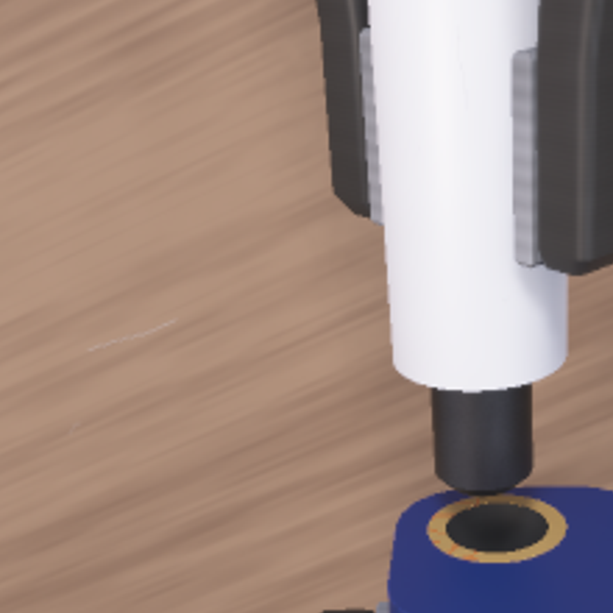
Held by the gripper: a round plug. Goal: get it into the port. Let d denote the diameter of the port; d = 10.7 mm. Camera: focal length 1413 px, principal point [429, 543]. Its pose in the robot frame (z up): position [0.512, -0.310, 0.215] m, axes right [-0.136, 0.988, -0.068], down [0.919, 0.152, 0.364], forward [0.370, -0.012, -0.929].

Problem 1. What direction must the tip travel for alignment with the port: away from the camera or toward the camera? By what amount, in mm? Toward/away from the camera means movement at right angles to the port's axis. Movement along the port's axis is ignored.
toward, 2.5 mm

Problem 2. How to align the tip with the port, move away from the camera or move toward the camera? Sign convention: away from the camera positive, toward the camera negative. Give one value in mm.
-2.5

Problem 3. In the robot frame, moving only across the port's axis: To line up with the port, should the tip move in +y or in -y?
+y

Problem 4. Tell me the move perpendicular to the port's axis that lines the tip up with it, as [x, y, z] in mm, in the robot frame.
[0.1, 1.3, 2.5]

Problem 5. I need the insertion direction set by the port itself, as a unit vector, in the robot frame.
[0.97, 0.17, -0.15]

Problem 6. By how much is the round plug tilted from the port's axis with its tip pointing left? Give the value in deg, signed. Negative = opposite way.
0

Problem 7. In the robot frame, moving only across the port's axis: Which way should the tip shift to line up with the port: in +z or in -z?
+z

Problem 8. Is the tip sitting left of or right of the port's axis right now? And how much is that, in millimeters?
left, 1.2 mm

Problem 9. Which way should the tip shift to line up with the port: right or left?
right

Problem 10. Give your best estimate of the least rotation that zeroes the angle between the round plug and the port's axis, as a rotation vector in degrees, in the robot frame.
[0, -1, 0]
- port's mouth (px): [496, 527]
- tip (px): [484, 480]
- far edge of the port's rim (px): [496, 503]
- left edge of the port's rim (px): [445, 529]
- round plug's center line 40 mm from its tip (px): [469, 84]
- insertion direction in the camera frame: [0.05, 0.87, 0.50]
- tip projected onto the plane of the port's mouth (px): [485, 516]
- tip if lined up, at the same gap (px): [495, 491]
